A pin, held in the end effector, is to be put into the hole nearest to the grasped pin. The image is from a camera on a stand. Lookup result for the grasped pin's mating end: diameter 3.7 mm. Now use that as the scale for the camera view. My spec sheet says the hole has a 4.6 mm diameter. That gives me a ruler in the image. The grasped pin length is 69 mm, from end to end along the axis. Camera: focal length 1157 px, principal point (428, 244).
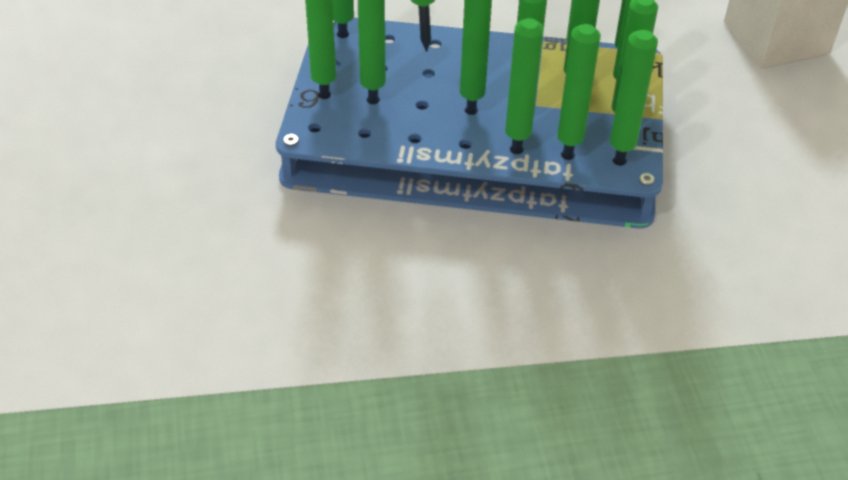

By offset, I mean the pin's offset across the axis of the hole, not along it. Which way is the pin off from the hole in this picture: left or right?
right

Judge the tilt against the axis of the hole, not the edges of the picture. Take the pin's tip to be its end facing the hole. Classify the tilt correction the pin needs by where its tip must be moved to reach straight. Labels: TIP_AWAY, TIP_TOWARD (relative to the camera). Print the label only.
TIP_TOWARD

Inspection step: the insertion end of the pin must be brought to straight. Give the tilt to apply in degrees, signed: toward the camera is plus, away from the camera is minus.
4°

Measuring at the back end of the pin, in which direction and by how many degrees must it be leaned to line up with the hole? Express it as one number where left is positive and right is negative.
-4°

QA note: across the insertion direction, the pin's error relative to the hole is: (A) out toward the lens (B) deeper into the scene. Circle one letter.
A

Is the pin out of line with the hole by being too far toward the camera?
Yes

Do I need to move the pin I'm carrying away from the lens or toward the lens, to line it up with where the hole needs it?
I need to move it away from the lens.
